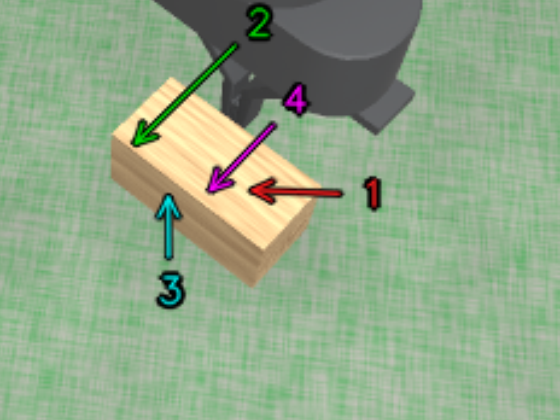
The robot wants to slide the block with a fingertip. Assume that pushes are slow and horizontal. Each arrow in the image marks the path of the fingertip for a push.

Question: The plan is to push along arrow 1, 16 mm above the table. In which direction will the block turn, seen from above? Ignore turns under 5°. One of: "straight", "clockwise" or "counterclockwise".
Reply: clockwise
